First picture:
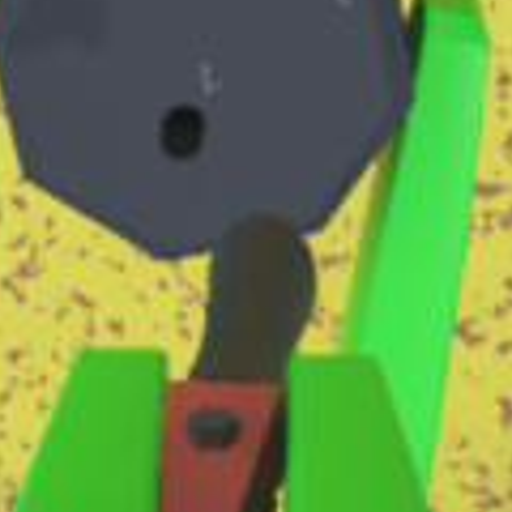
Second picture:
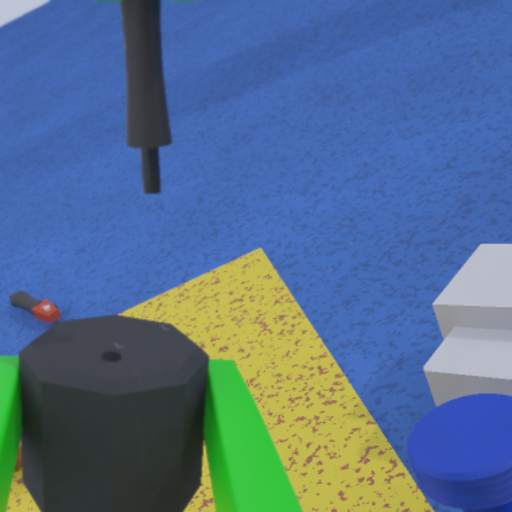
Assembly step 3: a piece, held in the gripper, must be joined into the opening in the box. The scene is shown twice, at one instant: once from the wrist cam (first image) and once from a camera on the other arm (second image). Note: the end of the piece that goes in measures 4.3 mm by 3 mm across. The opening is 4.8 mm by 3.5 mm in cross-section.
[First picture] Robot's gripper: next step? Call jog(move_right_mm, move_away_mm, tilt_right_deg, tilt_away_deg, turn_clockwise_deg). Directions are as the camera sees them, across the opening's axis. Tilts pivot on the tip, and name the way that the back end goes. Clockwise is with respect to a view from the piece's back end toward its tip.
jog(-6.9, 2.5, 5, 3, 9)

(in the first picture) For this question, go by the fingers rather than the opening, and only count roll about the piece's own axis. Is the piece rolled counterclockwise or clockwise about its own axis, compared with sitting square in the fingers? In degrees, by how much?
0°

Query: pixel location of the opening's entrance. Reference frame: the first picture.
(183, 133)

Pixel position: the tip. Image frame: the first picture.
(271, 245)

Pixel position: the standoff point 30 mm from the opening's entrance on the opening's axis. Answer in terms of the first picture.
(174, 278)

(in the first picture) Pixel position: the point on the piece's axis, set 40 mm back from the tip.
(218, 468)

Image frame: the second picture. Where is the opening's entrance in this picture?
(111, 356)

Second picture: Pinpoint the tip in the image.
(152, 191)

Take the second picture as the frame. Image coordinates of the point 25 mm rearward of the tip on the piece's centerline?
(142, 36)

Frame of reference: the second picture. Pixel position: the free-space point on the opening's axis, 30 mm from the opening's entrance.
(114, 191)

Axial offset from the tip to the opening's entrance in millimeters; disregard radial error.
29.3 mm

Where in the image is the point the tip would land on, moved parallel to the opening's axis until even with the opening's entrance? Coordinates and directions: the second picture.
(146, 349)

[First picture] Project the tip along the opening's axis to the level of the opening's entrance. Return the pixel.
(269, 106)
